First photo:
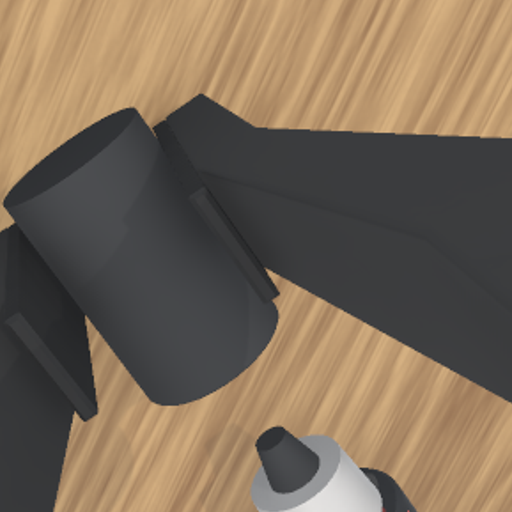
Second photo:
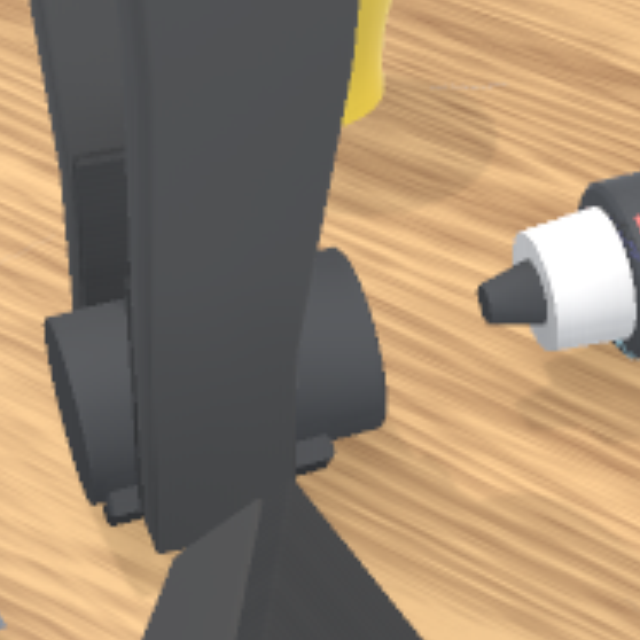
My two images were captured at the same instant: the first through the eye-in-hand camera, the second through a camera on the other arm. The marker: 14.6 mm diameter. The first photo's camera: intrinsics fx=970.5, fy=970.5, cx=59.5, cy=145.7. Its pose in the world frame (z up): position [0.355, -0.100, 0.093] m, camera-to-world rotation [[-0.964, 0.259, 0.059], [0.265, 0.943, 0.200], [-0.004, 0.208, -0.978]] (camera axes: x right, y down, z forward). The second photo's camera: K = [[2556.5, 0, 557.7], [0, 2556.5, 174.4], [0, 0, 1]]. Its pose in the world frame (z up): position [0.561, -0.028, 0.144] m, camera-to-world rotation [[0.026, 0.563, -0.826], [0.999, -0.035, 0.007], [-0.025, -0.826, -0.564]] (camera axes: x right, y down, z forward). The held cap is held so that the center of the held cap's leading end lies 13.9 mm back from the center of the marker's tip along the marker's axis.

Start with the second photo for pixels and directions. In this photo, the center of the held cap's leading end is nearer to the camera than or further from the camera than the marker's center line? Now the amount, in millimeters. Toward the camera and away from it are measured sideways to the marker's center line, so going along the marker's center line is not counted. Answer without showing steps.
further, 0.6 mm
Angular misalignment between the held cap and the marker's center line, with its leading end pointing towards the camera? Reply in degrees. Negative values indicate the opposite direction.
0
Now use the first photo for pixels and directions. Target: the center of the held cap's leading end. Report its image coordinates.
(211, 351)
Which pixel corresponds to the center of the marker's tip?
(270, 438)
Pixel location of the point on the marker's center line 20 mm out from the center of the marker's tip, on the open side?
(181, 317)
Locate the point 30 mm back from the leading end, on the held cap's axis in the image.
(71, 160)
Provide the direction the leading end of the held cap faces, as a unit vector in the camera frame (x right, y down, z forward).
[0.58, 0.80, 0.17]
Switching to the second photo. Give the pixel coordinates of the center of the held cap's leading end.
(357, 336)
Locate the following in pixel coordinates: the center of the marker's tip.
(484, 304)
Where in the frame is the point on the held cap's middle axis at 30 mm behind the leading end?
(74, 410)
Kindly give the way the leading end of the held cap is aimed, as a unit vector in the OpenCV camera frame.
[0.93, -0.23, 0.29]
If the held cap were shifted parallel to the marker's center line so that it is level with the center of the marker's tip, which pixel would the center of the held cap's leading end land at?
(482, 304)
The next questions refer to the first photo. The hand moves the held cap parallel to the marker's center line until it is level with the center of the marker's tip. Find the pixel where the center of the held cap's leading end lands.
(272, 435)
